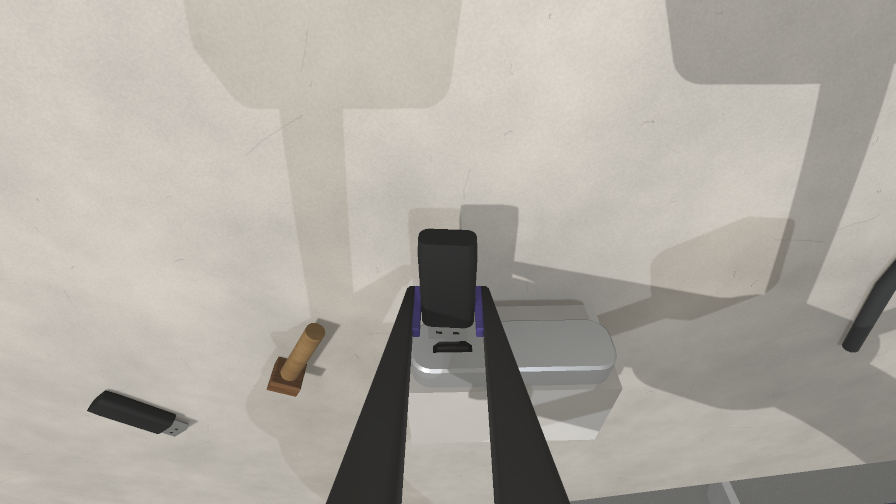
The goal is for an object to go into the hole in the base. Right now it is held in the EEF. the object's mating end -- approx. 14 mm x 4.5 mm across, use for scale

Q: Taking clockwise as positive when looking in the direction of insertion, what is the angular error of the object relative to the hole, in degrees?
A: 5°

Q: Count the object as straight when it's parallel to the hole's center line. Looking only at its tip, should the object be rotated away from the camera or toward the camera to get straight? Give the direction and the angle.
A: Away from the camera, 2°

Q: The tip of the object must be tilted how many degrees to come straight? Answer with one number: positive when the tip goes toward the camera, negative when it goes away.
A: -2°

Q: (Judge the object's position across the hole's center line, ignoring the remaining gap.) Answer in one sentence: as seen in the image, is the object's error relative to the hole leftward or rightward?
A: Its error is leftward.

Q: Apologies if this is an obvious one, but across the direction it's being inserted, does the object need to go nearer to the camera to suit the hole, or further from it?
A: nearer

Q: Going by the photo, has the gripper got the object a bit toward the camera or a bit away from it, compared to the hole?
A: A bit away from the camera, 2.9 mm.

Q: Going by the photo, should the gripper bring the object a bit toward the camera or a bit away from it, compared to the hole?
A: A bit toward the camera, 2.9 mm.
